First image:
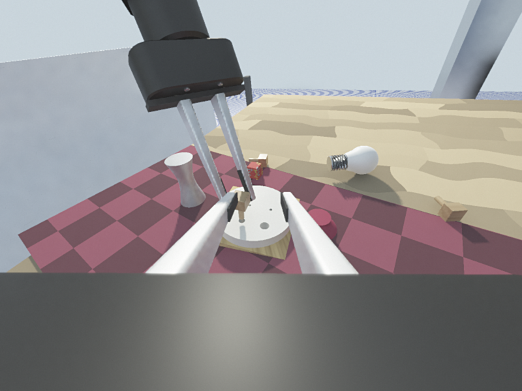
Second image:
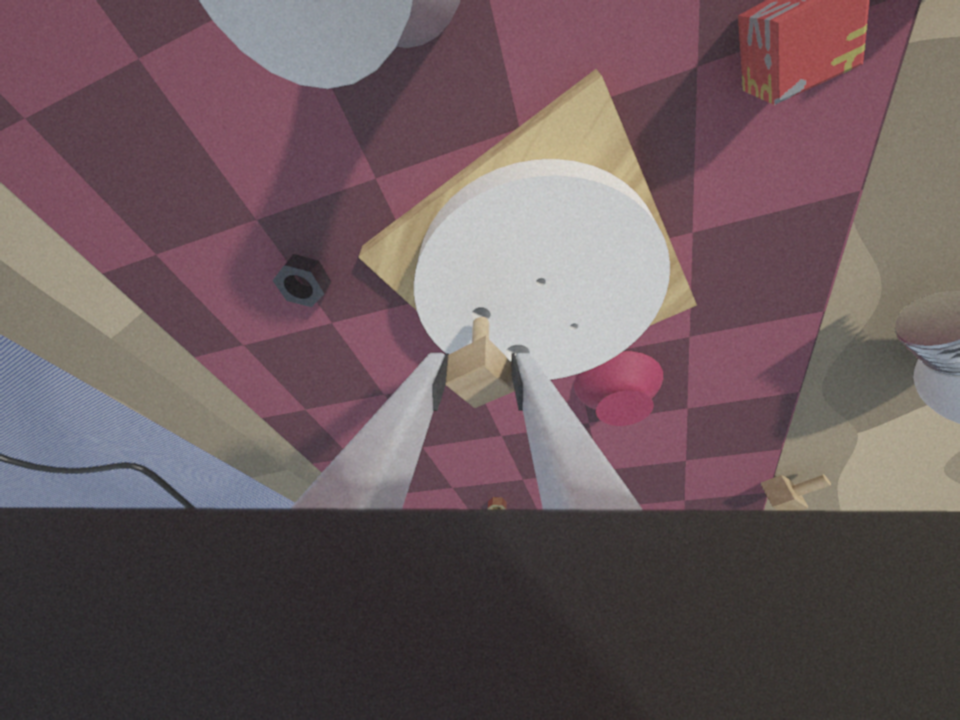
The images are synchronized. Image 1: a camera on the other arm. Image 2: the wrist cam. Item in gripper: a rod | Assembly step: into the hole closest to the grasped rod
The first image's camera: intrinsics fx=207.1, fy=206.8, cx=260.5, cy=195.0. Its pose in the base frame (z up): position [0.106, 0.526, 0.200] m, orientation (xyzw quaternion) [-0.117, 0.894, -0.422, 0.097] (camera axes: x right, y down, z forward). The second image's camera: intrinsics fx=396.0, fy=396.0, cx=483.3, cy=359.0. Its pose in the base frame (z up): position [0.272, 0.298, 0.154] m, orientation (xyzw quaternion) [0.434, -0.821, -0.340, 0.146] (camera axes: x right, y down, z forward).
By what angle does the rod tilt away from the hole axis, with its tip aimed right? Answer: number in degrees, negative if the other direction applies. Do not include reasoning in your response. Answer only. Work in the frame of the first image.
0
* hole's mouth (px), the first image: [241, 220]
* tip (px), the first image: [241, 217]
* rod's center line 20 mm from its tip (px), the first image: [240, 205]
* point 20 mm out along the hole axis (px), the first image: [240, 208]
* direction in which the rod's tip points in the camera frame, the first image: [0.00, 0.76, 0.64]
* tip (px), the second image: [480, 323]
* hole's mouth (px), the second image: [481, 314]
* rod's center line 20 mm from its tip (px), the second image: [480, 358]
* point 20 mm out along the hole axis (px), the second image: [480, 347]
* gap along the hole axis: 5.7 mm
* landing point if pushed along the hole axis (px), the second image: [481, 314]
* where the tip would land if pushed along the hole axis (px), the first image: [241, 220]
